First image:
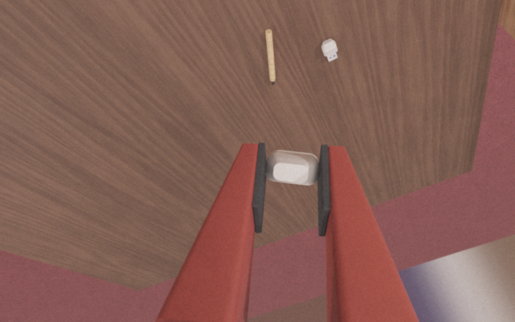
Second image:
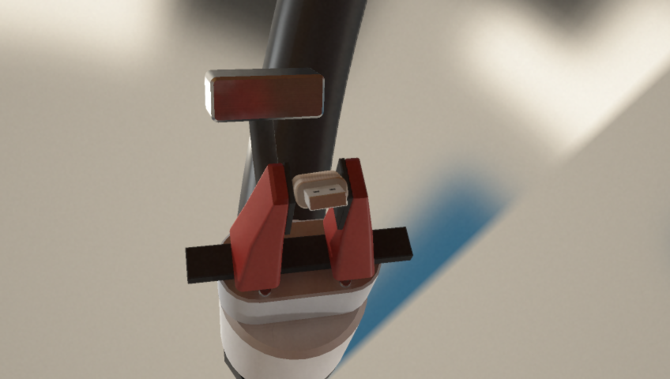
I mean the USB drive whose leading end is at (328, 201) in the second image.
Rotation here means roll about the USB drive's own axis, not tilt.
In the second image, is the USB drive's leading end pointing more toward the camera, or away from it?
toward
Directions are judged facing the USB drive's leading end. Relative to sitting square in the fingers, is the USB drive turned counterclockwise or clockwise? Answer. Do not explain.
counterclockwise
